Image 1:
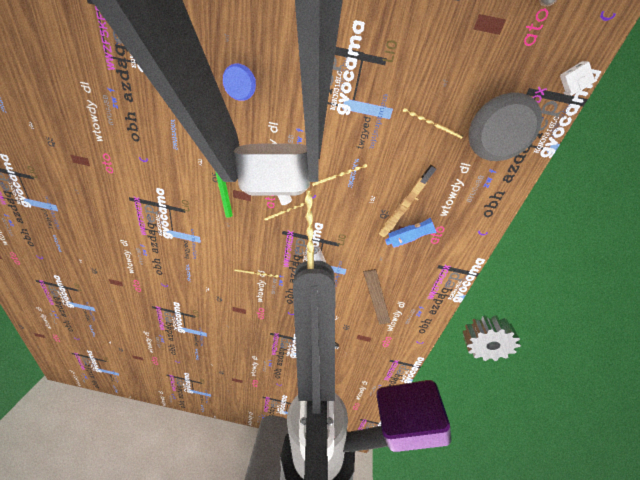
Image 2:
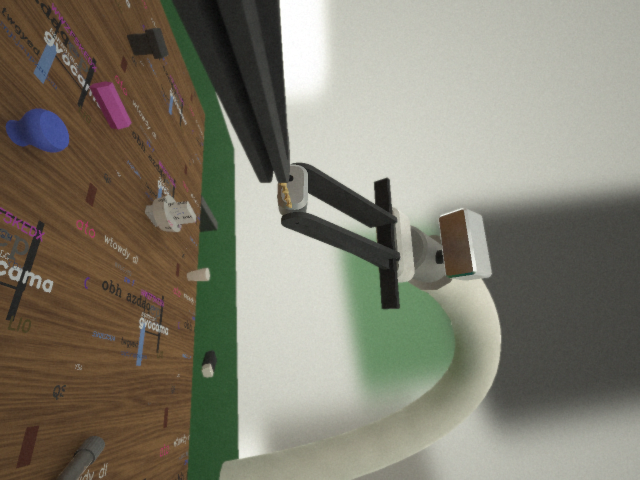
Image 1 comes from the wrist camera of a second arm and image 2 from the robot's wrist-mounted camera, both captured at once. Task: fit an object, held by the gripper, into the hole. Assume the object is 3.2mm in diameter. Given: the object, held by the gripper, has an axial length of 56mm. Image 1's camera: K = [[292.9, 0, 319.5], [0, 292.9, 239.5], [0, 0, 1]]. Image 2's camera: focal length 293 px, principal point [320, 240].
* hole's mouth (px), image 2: [289, 178]
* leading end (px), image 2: [289, 206]

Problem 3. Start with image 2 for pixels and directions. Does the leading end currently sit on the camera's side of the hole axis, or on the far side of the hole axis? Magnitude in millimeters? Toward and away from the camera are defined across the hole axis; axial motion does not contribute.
camera's side, 16.6 mm

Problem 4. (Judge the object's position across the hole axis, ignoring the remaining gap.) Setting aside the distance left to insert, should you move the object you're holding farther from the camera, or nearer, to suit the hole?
Farther
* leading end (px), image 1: [308, 189]
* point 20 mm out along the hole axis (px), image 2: [289, 157]
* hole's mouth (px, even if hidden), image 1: [267, 188]
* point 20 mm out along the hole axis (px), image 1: [271, 232]

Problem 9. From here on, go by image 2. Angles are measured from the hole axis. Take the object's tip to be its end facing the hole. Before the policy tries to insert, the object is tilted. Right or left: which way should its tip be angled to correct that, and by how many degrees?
Left, 5.3 degrees
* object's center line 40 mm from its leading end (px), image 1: [310, 265]
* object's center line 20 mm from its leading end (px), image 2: [284, 188]
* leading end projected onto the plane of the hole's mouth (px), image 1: [308, 188]
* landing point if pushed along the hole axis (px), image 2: [289, 206]

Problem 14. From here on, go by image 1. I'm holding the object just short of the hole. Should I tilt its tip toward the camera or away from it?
Away from the camera.

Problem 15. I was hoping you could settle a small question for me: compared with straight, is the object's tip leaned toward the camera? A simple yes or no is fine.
Yes

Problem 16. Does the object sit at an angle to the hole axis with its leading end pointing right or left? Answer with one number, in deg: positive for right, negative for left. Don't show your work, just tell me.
-0.9

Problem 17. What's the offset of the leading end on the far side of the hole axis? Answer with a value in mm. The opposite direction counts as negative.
-2.2

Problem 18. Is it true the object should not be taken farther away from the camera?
No
